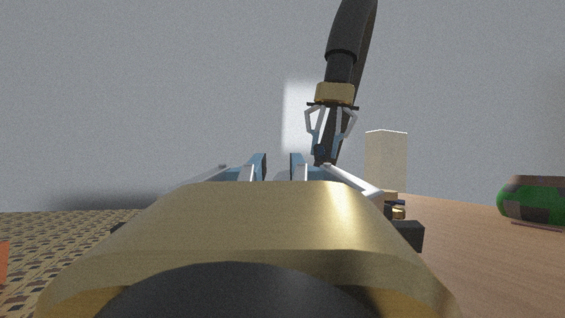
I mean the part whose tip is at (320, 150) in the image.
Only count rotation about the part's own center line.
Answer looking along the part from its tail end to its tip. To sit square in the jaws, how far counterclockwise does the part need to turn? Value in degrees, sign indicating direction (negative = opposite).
17
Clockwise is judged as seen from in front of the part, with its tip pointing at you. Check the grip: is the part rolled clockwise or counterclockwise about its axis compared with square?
Counterclockwise
